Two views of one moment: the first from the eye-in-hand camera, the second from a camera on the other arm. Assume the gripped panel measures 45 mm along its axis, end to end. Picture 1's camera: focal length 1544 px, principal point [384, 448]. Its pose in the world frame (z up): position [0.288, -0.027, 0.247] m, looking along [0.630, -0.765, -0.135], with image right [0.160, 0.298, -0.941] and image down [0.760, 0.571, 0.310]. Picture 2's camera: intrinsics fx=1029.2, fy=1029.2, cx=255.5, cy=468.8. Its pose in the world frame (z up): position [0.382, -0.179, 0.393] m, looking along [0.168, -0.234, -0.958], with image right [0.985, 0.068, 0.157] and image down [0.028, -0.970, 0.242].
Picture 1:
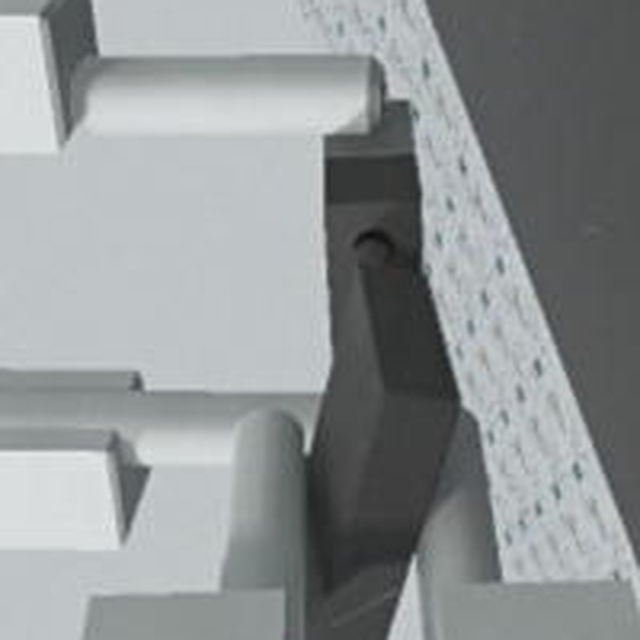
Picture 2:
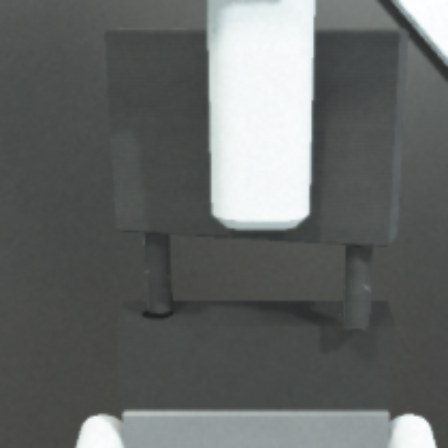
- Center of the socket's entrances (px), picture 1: [378, 362]
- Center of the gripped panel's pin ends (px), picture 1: [340, 366]
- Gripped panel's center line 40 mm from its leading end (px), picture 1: [367, 540]
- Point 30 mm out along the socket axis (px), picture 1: [385, 488]
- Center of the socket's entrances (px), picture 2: [256, 313]
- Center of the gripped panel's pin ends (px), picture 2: [255, 320]
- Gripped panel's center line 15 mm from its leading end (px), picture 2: [255, 231]
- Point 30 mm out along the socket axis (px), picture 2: [256, 135]
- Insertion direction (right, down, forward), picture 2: [0.00, 0.87, 0.49]
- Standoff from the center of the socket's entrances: 1 mm
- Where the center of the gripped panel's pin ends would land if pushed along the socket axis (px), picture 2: [255, 324]
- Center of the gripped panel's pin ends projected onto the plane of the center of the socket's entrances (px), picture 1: [340, 364]
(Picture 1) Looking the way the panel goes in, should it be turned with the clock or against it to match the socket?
Against it
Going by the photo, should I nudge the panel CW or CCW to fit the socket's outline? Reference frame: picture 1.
Nudge it 16° CCW.
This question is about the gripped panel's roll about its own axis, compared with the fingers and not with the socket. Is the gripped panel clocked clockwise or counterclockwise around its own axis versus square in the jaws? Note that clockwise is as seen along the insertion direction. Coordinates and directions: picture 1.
Clockwise
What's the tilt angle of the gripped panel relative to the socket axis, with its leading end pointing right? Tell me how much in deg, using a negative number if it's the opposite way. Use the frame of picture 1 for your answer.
-4
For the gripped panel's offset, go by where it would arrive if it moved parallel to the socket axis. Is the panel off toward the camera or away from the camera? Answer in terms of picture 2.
toward the camera
